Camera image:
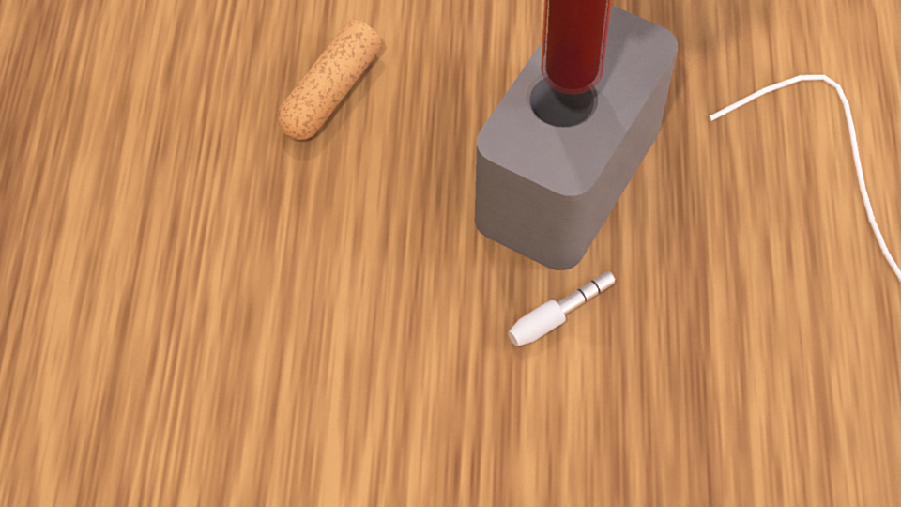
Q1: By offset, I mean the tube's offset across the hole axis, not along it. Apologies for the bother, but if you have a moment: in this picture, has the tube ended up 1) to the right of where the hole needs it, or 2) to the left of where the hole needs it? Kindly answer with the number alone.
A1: 1
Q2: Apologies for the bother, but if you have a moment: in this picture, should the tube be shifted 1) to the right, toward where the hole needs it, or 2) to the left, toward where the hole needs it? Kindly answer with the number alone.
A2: 2
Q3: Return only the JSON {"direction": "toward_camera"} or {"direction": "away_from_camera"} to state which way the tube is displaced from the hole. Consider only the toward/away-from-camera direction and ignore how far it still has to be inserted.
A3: {"direction": "away_from_camera"}
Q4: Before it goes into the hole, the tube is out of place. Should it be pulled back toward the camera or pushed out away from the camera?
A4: Pulled back
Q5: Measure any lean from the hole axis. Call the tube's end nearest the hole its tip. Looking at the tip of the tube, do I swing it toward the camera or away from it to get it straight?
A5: Toward
